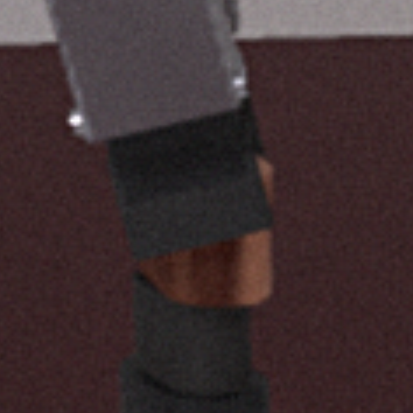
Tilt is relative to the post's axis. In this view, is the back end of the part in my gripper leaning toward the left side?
No

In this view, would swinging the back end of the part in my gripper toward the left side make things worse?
No

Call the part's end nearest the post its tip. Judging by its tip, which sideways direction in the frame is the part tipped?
Left

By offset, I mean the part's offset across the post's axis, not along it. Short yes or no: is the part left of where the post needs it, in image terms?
No

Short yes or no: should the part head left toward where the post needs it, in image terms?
Yes

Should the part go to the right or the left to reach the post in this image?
The left
